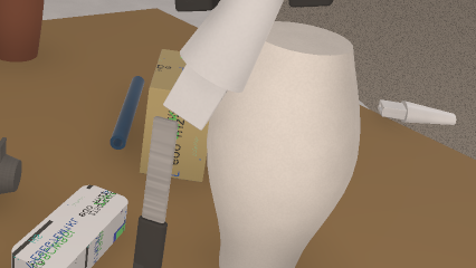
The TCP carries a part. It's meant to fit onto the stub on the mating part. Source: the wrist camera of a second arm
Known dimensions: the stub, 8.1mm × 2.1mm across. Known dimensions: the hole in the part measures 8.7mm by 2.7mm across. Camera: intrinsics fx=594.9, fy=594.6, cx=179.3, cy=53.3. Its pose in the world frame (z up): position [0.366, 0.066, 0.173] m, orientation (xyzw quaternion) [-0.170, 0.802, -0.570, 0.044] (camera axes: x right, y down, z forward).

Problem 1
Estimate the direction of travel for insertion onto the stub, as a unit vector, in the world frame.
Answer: [0.00, 0.00, -1.00]
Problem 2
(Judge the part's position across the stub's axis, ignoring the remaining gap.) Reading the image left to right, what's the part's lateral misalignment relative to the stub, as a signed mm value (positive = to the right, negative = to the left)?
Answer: +5.5 mm
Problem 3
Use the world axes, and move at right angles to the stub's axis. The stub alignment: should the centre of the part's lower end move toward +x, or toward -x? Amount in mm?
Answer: +x, 7.4 mm
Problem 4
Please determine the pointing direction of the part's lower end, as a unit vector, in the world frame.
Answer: [0.36, 0.01, -0.93]
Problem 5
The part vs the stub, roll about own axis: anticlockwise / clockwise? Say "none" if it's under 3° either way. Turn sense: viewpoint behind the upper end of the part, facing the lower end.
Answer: none
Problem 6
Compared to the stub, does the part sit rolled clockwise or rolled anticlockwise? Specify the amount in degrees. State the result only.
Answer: 0°
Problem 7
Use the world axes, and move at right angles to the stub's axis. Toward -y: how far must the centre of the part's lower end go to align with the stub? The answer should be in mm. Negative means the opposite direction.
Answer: 5.8
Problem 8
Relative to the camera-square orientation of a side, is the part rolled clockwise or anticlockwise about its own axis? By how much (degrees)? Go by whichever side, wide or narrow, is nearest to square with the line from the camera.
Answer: clockwise, 4°
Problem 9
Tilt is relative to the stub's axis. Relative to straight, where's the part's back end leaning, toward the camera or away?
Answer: It's leaning toward the camera.
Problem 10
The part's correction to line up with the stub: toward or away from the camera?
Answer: Away
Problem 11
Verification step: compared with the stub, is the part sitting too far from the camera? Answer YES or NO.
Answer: NO
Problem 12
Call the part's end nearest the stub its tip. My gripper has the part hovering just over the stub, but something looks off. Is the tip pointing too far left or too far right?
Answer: Too far left.
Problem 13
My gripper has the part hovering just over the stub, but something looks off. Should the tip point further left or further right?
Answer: Further right.
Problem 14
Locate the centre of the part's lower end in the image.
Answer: (185, 113)
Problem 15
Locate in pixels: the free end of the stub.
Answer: (166, 119)
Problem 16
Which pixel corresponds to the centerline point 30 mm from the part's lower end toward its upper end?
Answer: (236, 30)
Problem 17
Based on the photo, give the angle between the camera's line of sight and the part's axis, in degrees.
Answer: 61°
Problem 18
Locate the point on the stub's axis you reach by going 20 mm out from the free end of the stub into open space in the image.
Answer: (174, 59)
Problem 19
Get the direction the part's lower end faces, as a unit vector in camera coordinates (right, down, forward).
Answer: [-0.45, 0.79, 0.40]
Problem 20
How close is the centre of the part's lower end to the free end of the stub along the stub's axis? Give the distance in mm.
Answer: 6.5 mm
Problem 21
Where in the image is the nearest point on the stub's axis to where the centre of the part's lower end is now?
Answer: (168, 100)
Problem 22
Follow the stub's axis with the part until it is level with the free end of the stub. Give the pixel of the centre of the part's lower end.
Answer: (182, 133)
